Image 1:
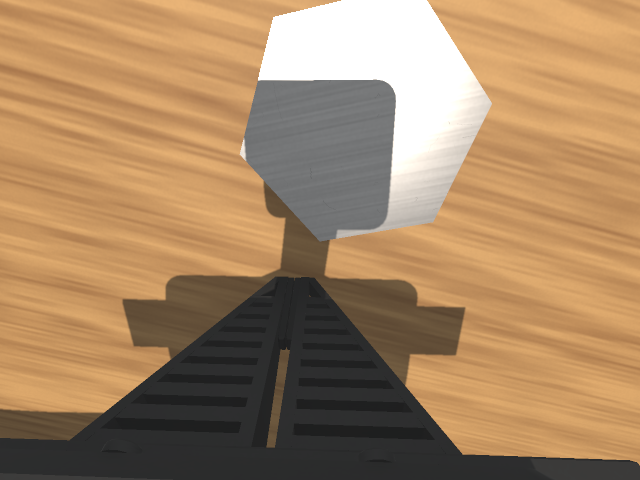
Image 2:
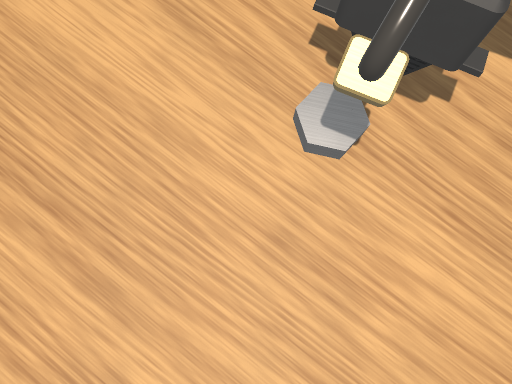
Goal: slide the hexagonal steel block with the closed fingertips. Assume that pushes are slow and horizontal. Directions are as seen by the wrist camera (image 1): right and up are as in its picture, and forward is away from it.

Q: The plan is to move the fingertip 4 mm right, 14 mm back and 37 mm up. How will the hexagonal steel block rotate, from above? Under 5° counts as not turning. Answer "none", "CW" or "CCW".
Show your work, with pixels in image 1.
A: The push goes from (295, 282) to (307, 155).
In image 1, it goes mostly up.
The center of mass is at (357, 128).
The push's line passes left of the center of mass.
Pushing up, left of the center of mass, turns it clockwise.
Answer: CW
